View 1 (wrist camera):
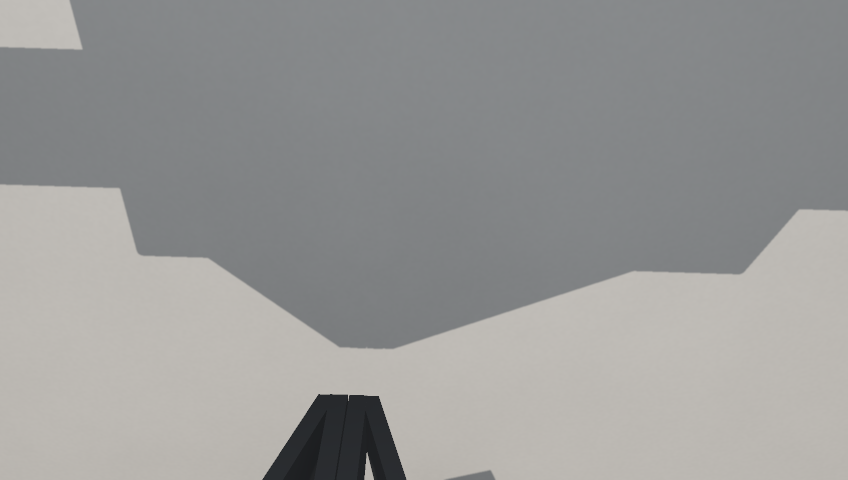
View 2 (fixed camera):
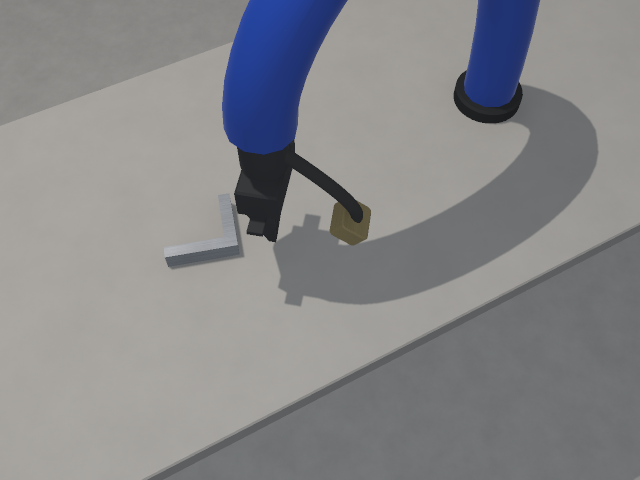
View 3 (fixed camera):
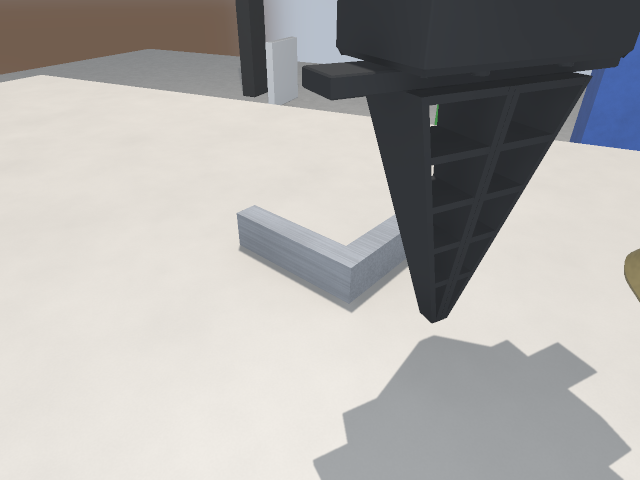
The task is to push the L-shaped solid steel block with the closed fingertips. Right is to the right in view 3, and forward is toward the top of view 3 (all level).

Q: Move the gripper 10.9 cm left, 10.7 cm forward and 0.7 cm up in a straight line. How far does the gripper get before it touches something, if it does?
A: About 3.6 cm
